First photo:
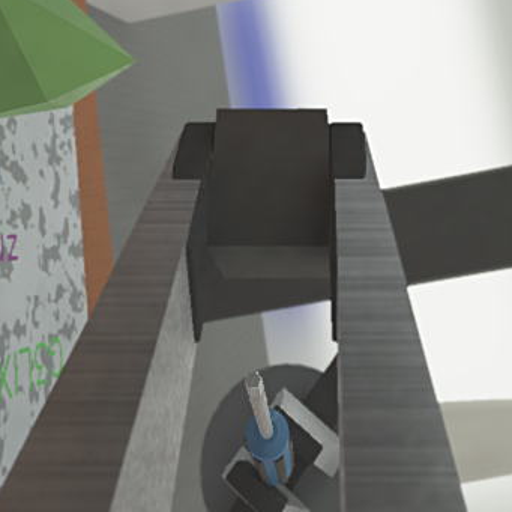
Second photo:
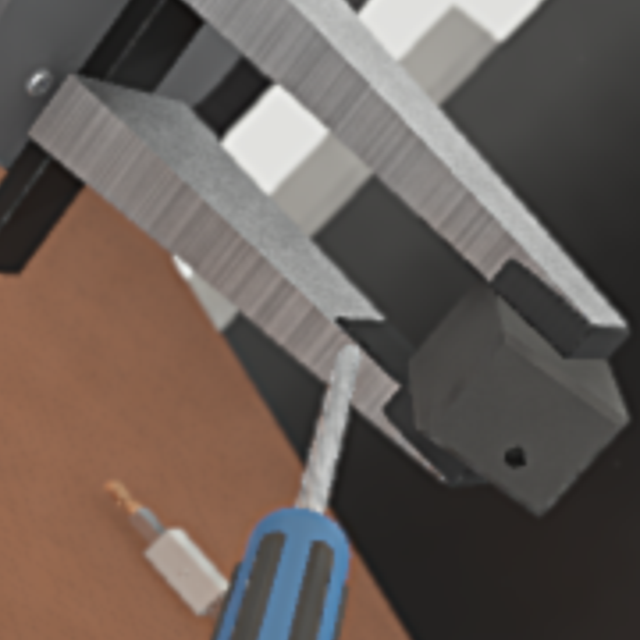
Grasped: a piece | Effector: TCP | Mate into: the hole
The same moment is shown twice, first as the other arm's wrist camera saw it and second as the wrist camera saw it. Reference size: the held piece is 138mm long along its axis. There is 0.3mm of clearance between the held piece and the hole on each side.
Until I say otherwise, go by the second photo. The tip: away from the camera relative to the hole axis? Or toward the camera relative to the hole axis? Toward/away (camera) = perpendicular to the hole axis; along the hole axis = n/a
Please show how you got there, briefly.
The second photo: tip at (349, 354), hole at (516, 457)
The first photo: tip at (253, 380), hole at (258, 205)
Let g be the gap along the axis, d the offset away from the second photo's camera, and s the offset to the right in the second photo
s ≈ -22.2 mm
In the second photo it looks -19.8 mm out along the axis: 0.44 g + 0.89 d + 0.08 s = -19.8
In the first photo it looks 30.7 mm out along the axis: 0.28 g - 0.86 d - 0.43 s = 30.7
Solving: g = 5.3 mm, d = -22.9 mm
Answer: toward

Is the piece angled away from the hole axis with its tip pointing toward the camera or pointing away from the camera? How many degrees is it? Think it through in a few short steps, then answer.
Tip at (349, 354)
50 mm back along its center line: (314, 492)
If it were straight, that would be at (355, 511)
The difference has a component of 23.3 px toward the camera
At about 7.51 px/mm, that's 23.3 / 7.51 = 3.1 mm
Its rear end leans asin(3.1 / 50) = 4° that way, so its tip points away from the camera
Answer: away, 4°

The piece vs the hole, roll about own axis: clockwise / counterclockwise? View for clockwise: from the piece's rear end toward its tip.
counterclockwise

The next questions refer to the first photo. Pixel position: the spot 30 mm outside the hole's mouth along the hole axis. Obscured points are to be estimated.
(267, 239)

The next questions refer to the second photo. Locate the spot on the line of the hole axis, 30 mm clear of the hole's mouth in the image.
(537, 551)

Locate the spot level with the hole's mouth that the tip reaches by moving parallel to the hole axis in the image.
(349, 340)

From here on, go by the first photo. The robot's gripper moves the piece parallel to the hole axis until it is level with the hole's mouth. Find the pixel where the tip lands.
(250, 377)
